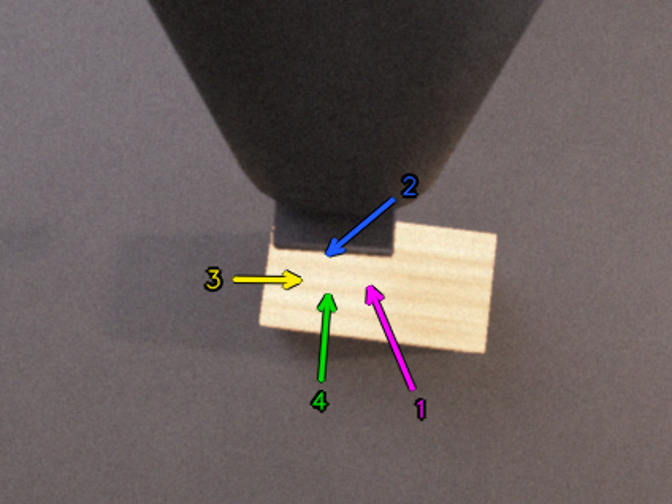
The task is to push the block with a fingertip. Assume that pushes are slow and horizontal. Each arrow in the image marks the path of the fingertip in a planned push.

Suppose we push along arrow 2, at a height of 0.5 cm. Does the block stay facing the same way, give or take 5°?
No
